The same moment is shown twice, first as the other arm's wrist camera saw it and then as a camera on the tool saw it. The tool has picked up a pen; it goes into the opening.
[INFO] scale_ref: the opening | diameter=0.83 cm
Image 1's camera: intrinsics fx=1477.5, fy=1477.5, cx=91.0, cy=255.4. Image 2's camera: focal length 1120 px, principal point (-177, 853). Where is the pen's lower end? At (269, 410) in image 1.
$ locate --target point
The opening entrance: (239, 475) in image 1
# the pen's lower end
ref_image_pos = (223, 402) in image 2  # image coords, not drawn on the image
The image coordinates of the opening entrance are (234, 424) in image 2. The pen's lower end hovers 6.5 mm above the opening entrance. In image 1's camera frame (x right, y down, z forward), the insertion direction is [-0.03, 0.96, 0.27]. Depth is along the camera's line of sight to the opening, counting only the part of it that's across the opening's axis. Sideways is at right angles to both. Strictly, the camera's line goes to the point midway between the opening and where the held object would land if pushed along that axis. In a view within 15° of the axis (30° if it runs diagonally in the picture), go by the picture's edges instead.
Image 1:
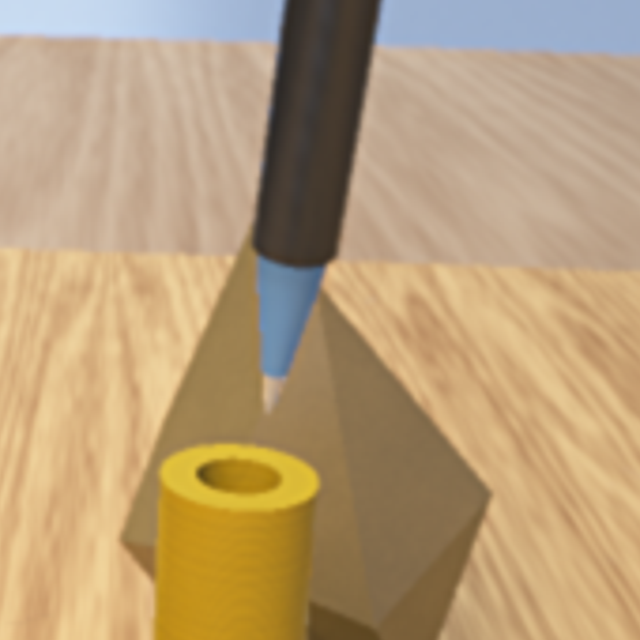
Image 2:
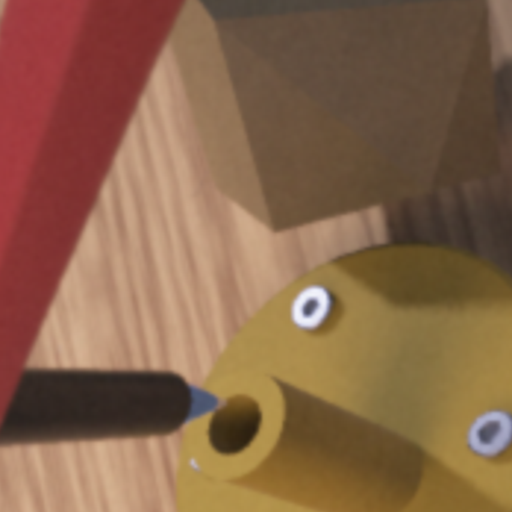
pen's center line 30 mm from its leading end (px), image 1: (313, 121)
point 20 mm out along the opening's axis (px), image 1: (252, 273)
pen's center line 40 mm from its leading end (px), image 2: (71, 405)
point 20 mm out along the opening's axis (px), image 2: (152, 393)
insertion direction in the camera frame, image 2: [0.77, -0.04, 0.64]
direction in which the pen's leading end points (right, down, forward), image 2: [0.67, -0.28, 0.68]
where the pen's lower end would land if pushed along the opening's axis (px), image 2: (249, 412)
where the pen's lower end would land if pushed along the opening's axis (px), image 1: (264, 474)
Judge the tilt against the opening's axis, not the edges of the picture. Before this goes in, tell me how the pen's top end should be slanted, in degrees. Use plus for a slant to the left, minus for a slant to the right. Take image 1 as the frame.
+4°
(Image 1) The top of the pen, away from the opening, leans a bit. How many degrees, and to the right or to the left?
4° to the right
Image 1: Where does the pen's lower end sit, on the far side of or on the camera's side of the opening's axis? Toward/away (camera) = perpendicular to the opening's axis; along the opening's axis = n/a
far side
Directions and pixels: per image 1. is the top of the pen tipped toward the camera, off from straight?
yes
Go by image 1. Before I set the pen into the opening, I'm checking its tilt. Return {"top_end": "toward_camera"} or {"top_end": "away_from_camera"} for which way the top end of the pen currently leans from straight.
{"top_end": "toward_camera"}
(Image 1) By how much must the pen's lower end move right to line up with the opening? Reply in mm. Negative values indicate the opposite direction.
-2
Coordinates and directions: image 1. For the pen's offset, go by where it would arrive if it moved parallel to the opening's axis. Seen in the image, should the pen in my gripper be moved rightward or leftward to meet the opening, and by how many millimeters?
Leftward, 2 mm
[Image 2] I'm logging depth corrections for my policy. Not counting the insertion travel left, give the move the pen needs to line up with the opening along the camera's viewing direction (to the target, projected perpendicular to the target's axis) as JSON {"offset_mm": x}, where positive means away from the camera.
{"offset_mm": 1}
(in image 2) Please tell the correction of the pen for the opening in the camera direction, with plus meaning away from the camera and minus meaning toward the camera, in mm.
+1 mm
